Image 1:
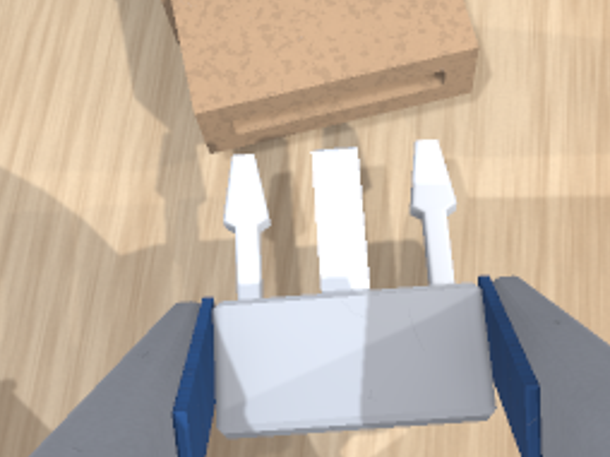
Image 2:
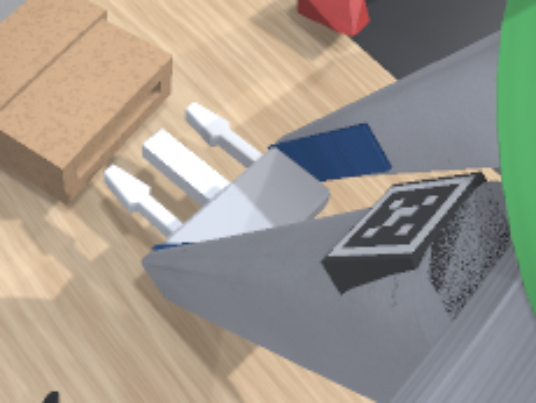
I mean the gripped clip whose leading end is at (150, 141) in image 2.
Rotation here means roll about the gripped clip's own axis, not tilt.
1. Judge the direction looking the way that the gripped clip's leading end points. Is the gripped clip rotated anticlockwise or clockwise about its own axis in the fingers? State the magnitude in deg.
0°
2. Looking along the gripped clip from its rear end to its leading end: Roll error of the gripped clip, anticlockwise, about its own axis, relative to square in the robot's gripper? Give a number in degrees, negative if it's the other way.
0
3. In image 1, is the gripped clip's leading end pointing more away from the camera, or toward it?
Away
